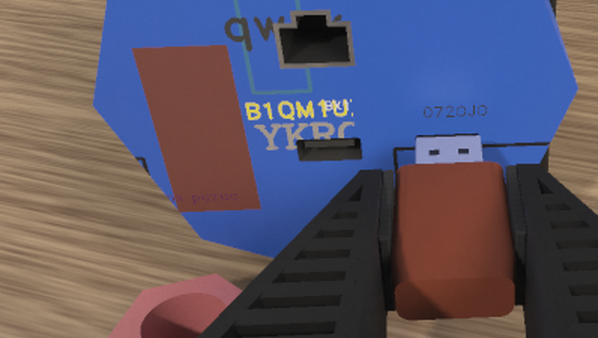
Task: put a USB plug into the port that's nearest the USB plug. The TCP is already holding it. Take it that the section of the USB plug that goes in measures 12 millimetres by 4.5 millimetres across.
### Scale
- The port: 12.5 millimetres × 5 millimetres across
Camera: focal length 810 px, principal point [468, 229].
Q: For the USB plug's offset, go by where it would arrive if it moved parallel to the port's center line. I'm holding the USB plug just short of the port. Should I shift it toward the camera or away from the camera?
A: I should shift it away from the camera.

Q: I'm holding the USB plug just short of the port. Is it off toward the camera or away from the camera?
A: It's off toward the camera.
